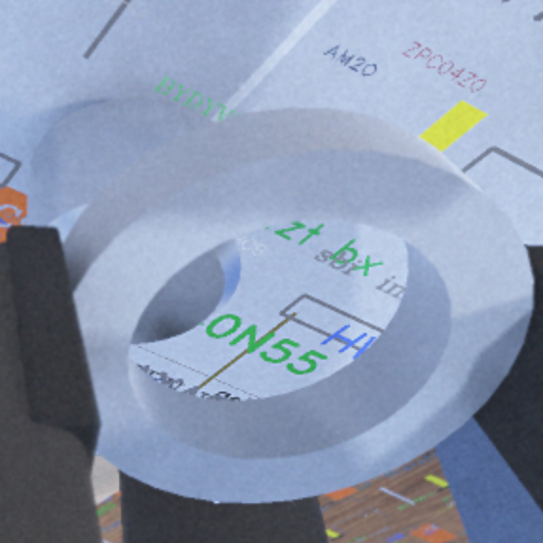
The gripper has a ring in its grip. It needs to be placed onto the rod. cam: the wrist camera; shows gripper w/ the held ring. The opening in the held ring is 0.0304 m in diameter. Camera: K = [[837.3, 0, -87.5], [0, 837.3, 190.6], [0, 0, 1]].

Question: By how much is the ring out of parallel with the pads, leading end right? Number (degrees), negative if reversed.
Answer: 0

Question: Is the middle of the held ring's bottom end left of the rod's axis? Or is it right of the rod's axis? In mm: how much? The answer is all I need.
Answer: 13.1 mm right

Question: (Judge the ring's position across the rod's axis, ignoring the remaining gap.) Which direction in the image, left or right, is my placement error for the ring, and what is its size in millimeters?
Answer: Right, 13.1 mm

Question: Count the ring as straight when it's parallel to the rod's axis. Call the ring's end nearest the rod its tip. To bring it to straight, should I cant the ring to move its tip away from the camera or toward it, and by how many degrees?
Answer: Tip toward the camera, 8°

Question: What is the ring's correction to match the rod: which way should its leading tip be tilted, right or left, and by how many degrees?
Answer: Right, 9 degrees

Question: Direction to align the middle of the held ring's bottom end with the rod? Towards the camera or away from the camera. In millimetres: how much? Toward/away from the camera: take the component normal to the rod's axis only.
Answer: 1.8 mm away
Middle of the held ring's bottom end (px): (257, 296)
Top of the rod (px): (130, 287)
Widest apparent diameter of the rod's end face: 184 px
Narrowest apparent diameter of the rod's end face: 121 px
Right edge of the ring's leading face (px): (481, 251)
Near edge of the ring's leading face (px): (233, 115)
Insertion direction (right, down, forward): [0.13, -0.66, 0.74]
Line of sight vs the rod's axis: 48 deg
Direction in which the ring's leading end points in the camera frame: [0.03, -0.51, 0.86]
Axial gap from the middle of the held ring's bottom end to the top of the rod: 4.8 mm
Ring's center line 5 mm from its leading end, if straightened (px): (265, 332)
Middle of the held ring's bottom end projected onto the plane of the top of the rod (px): (249, 263)
